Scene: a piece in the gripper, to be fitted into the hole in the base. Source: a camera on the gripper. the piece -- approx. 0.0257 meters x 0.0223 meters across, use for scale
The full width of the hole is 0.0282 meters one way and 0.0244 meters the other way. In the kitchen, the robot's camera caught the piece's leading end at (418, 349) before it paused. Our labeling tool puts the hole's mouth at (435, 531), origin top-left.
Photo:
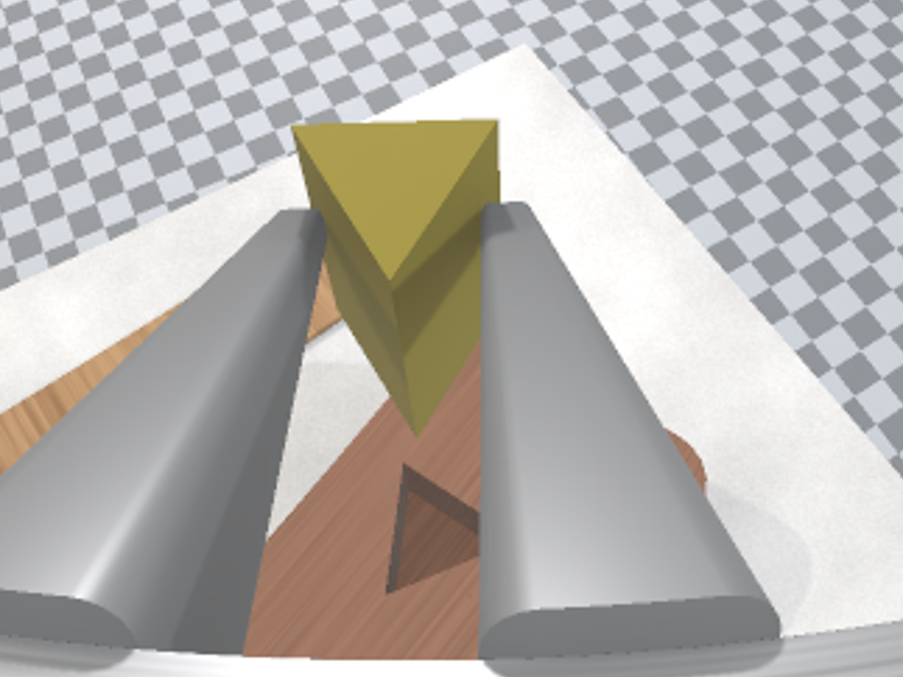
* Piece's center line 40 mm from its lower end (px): (397, 209)
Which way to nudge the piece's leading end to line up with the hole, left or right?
Left
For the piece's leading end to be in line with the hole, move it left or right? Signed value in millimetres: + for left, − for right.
1.7
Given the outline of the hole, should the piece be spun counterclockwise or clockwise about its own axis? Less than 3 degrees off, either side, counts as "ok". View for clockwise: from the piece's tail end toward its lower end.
Clockwise
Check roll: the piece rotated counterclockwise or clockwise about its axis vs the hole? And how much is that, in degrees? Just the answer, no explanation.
Counterclockwise, 36.2 degrees
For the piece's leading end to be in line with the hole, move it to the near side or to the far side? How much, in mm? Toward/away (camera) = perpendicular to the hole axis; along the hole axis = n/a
Near side, 10.9 mm
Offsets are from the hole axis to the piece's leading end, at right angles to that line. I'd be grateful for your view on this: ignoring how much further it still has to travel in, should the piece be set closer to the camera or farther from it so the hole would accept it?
closer
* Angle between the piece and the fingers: 56.8 degrees
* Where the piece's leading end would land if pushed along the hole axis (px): (436, 480)
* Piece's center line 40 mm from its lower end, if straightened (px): (398, 206)
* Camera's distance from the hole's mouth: 22.8 cm
